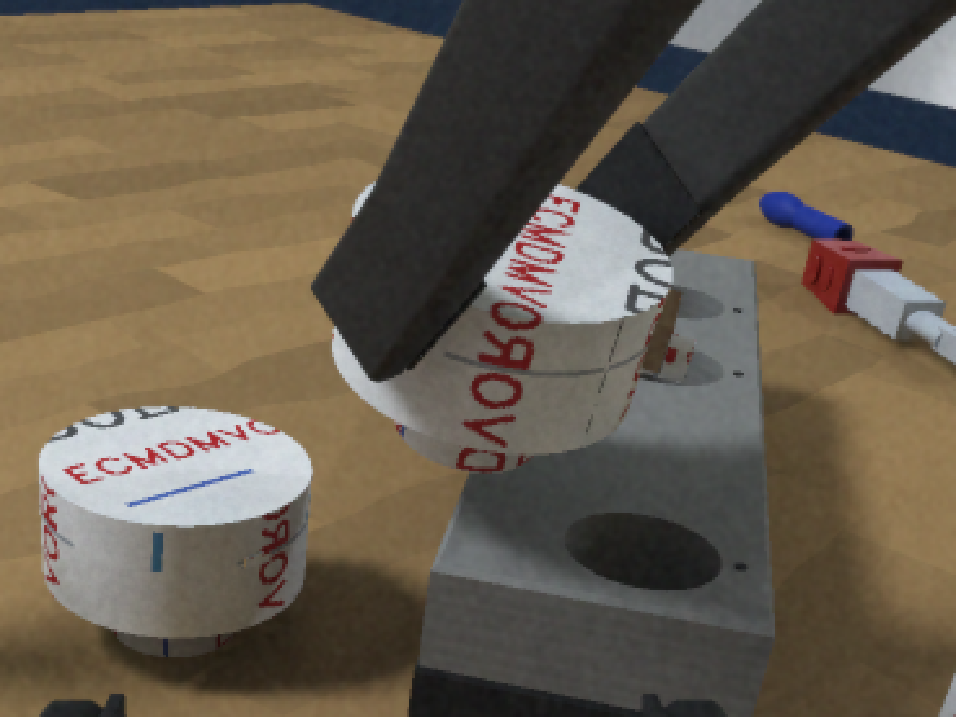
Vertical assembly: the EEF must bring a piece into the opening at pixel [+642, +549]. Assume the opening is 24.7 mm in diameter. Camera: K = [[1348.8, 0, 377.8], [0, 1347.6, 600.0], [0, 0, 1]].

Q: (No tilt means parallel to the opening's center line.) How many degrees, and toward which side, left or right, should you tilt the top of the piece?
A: 6 degrees, left
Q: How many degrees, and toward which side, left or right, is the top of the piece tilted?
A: 6 degrees, right
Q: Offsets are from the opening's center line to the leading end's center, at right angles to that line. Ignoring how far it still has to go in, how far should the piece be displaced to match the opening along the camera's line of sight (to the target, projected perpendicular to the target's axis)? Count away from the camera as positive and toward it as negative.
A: -10.2 mm
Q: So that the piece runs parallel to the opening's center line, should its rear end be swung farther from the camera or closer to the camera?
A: farther
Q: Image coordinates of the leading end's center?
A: (465, 429)
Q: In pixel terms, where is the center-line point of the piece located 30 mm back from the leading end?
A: (508, 260)
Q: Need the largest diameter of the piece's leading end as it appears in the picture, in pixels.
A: 144 px
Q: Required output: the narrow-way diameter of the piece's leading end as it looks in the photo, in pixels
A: 77 px
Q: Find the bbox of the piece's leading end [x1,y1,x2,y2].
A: [395, 390, 536, 472]
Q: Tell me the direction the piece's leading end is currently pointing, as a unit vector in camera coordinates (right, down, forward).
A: [-0.17, 0.74, 0.65]
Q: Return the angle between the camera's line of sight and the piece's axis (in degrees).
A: 58°
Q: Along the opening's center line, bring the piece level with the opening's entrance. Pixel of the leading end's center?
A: (457, 489)
